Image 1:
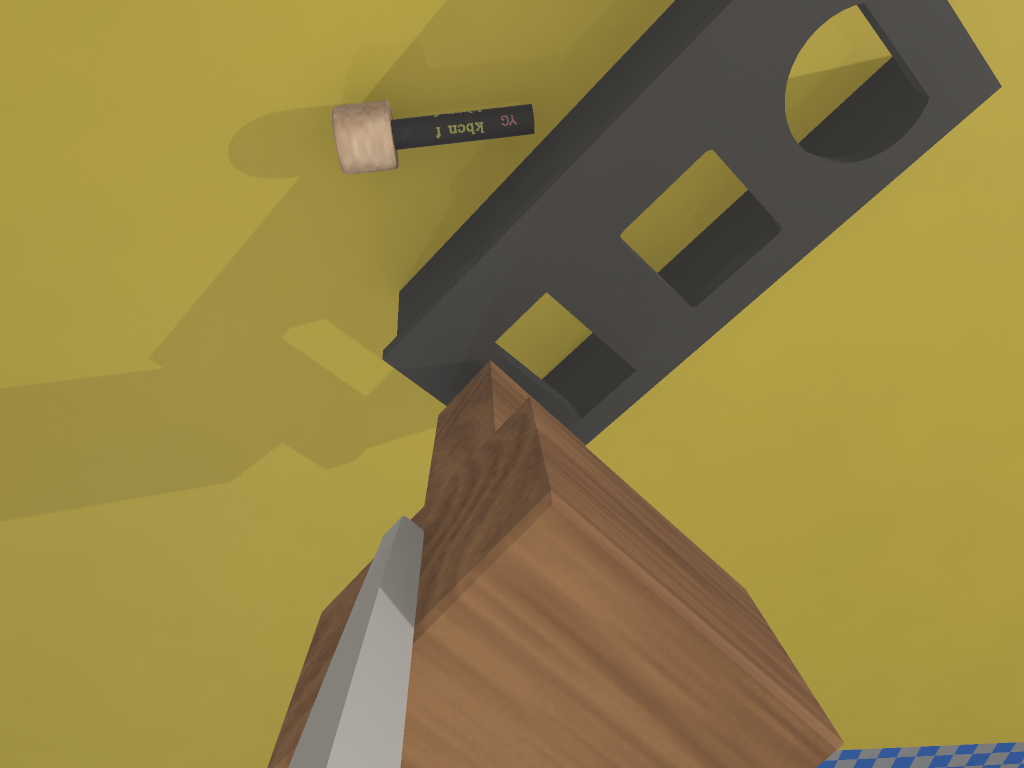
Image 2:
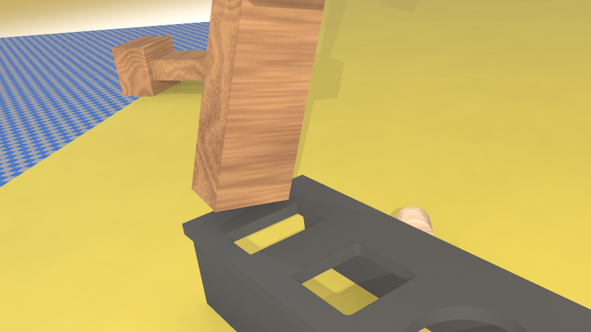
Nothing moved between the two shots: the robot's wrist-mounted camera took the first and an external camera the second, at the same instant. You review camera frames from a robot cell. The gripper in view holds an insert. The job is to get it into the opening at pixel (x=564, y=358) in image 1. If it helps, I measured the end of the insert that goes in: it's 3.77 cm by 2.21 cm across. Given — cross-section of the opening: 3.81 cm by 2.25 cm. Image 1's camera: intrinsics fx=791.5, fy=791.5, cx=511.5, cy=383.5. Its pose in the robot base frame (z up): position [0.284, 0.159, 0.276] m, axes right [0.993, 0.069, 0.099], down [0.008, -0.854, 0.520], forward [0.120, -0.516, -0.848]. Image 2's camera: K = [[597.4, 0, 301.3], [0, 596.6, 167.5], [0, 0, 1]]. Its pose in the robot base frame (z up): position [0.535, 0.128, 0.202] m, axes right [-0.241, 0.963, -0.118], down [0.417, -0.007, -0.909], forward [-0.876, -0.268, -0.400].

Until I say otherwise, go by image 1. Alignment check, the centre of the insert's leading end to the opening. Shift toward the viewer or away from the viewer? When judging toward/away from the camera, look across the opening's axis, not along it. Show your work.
Image 1: tip at (512, 429), opening at (564, 358)
Image 2: tip at (240, 194), opening at (275, 227)
Let g be the gap along the axis, d the offset away from image 1's camera, and s the offset to the right in image 1
s ≈ -19.6 mm
In image 1 it looks 15.1 mm out along the axis: 0.52 g + 0.85 d + 0.07 s = 15.1
In image 2 it looks 16.9 mm out along the axis: 0.88 g + 0.04 d - 0.48 s = 16.9
Solving: g = 7.9 mm, d = 14.6 mm
Answer: Toward

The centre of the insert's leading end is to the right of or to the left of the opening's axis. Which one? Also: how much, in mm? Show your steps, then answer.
Tip at (512, 429), opening at (564, 358)
Gap along the axis ≈ 8.0 mm
Pushed straight in, it lands at (509, 414)
Its miss has a component of 66.6 px to the left
Scale that way ≈ 3.4 px/mm
Offset = 66.6 / 3.4 = 19.6 mm
Answer: 19.6 mm left

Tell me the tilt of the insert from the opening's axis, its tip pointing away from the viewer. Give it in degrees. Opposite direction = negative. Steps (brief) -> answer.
If it were straight, the insert would be seen about 35° from end-on
It's seen about 19° from end-on
Its rear end leans 35 - 19 = 16° toward the viewer, so its tip points away from the viewer
Answer: 16
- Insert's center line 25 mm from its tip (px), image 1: (516, 460)
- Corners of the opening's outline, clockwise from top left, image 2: (223, 234), (296, 203), (326, 219), (250, 254)
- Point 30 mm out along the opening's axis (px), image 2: (264, 162)
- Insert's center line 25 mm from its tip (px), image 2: (248, 143)
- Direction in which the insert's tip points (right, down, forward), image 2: [-0.17, 0.90, 0.40]
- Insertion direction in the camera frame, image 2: [0.12, 0.91, 0.40]
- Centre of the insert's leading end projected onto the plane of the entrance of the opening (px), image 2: (243, 209)

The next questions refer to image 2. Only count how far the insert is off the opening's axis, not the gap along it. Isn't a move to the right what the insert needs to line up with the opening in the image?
Yes

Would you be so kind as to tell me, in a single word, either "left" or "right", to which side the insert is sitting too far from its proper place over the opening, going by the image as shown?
left
